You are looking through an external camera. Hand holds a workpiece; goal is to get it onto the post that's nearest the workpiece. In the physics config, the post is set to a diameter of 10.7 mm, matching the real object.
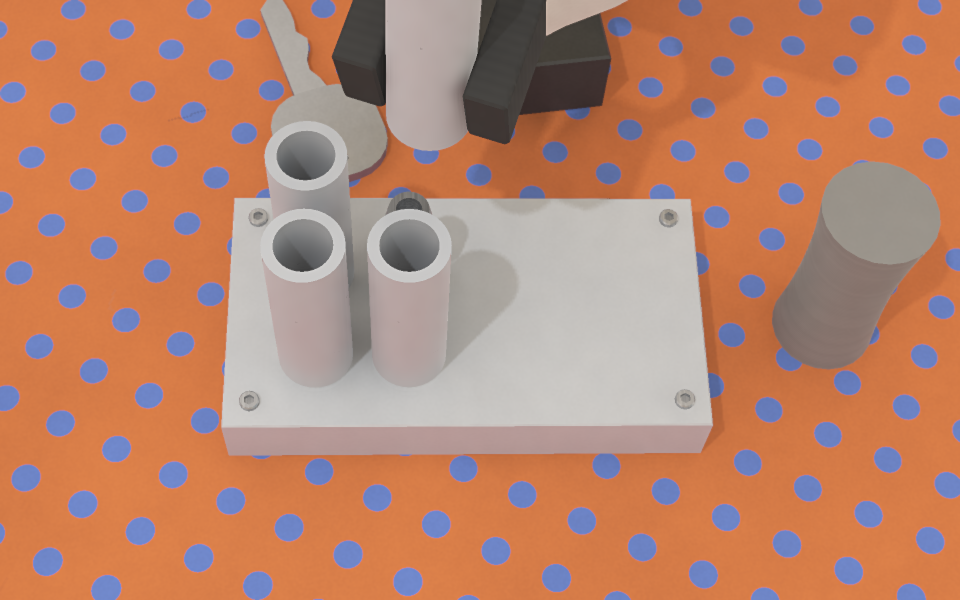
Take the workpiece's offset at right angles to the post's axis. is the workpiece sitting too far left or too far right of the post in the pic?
too far right

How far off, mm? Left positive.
-4 mm

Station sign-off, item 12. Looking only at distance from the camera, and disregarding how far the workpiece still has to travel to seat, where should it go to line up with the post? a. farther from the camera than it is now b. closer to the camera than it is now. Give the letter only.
a
